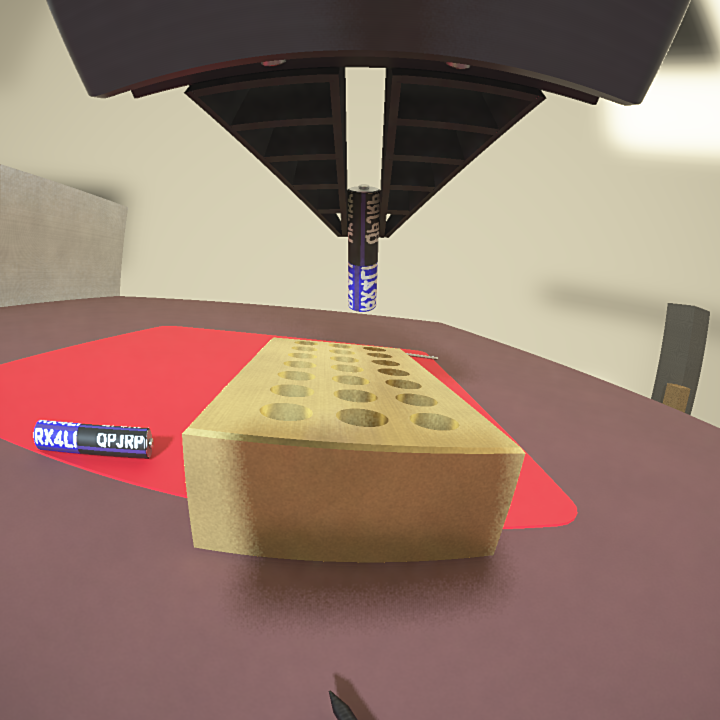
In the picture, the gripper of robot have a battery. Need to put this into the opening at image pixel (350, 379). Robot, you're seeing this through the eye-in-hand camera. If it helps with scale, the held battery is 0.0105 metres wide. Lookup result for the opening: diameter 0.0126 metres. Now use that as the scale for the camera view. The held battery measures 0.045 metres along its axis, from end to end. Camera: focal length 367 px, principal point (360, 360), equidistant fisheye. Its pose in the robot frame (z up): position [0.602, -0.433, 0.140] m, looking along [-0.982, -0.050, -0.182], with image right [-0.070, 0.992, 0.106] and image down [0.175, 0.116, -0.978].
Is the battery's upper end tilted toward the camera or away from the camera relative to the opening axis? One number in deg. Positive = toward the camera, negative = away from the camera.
+28
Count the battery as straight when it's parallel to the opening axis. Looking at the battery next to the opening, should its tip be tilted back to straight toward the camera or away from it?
Its tip should be tilted back toward the camera.
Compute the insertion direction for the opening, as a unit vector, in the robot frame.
[0.00, 0.00, -1.00]
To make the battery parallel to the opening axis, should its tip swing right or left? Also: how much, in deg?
Left, 5°
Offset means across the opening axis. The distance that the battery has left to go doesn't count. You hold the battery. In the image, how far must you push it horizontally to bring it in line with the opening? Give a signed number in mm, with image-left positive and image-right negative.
+1.2 mm
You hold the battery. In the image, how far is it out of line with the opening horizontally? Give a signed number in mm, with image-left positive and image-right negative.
-1.2 mm
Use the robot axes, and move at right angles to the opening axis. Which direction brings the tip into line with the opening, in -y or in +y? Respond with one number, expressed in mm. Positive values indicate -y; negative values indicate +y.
-0.1
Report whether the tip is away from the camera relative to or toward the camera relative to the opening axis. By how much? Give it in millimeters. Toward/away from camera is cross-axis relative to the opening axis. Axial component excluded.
Away, 19.7 mm
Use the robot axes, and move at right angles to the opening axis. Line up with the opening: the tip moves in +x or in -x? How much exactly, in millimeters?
+x, 19.7 mm
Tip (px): (362, 305)
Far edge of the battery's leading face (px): (362, 299)
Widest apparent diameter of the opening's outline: 38 px
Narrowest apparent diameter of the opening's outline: 9 px
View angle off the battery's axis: 60°
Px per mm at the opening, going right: 3.0
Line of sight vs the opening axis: 76°
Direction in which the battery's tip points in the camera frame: [-0.01, 0.79, 0.62]
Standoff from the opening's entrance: 24.0 mm
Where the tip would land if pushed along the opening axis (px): (355, 368)
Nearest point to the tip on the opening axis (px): (358, 307)
